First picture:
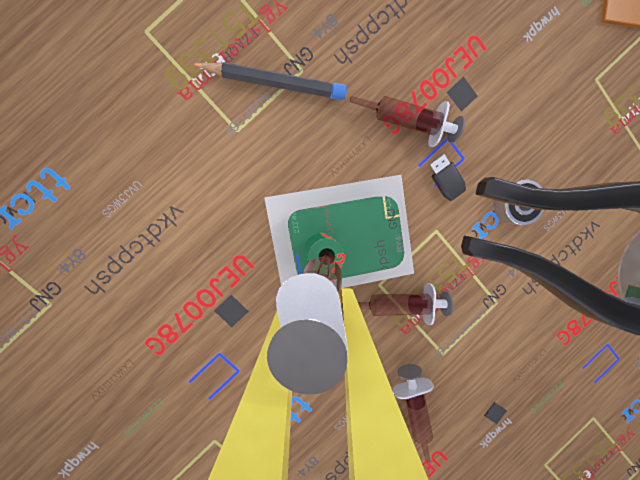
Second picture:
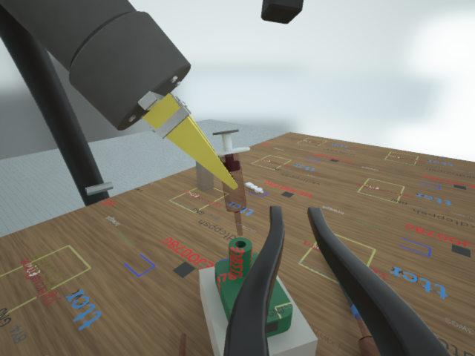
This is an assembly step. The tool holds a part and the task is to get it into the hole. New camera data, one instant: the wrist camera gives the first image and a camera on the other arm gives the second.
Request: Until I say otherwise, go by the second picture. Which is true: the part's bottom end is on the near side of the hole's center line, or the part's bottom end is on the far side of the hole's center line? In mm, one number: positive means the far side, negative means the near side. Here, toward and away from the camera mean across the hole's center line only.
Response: +2

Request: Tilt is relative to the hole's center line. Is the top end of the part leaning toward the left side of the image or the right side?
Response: Left side

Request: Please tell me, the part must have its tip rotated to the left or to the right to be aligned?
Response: To the left.

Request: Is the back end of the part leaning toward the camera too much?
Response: No

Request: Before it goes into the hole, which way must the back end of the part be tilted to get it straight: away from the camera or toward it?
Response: The back end must be tilted 10.6° toward the camera.
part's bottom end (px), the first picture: [325, 259]
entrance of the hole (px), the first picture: [326, 256]
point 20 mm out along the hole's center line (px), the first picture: [333, 263]
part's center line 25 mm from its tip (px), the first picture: [322, 276]
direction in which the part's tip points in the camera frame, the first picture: [0.07, -0.23, 0.97]
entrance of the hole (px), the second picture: [240, 244]
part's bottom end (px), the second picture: [240, 234]
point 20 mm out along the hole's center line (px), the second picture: [240, 224]
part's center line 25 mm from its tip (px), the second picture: [236, 206]
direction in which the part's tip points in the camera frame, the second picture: [0.14, 0.97, 0.21]
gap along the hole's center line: 8 mm
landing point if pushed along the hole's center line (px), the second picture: [240, 242]
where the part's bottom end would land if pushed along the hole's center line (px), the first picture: [323, 256]
